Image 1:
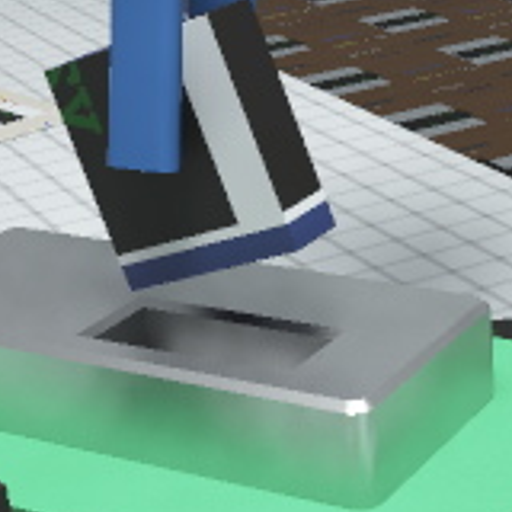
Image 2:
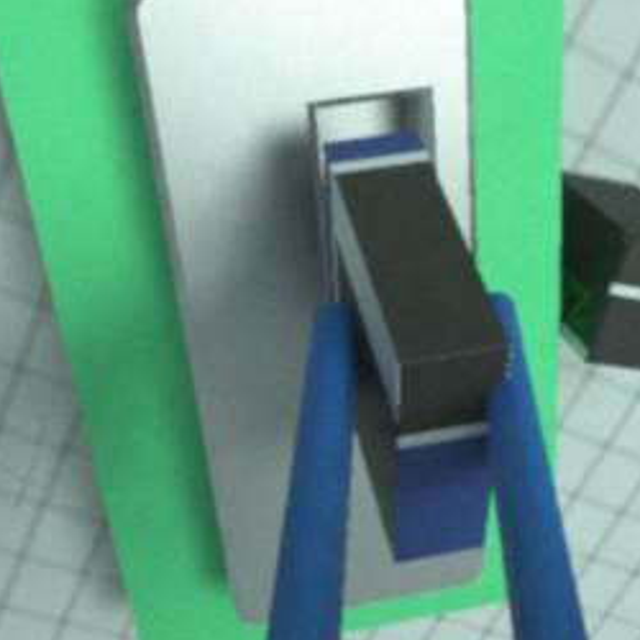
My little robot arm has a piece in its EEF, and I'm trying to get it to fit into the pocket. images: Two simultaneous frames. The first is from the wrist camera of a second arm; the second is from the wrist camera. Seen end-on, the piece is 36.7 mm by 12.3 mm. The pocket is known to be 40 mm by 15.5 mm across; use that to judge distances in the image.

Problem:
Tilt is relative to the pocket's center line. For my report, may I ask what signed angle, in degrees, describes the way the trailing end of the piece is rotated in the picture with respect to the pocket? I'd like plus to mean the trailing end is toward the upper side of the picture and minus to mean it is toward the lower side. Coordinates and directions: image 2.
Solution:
-19°
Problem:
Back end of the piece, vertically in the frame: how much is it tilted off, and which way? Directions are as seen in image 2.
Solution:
19°, down
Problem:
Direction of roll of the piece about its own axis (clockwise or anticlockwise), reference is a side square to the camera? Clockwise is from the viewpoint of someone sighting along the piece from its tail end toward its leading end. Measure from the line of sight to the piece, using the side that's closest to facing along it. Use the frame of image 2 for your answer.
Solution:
Clockwise
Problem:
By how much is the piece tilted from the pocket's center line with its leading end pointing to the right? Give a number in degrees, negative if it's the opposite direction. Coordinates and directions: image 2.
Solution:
-2
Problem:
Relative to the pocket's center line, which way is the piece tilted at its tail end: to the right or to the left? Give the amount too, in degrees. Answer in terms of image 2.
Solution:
Right, 2°
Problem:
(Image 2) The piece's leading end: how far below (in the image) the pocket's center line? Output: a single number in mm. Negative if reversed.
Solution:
-3
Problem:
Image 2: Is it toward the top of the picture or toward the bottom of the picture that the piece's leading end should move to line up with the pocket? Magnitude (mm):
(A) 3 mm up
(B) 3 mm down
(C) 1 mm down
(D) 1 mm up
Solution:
B
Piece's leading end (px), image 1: (232, 259)
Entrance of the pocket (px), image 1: (209, 332)
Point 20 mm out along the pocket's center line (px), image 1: (198, 222)
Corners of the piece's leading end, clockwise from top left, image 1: (131, 291), (173, 266), (336, 225), (297, 251)
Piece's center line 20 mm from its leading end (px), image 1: (189, 149)
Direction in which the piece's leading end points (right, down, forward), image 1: [0.35, 0.93, 0.14]
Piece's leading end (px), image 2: (370, 250)
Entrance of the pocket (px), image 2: (381, 239)
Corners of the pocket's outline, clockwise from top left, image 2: (317, 111), (424, 96), (436, 350), (342, 366)
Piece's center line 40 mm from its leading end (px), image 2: (446, 463)
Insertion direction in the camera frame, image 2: [-0.20, -0.52, 0.83]
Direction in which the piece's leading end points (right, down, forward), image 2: [-0.22, -0.76, 0.61]
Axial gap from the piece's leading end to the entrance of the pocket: 12 mm
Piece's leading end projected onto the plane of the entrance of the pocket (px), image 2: (353, 222)
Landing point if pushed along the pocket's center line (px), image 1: (239, 326)
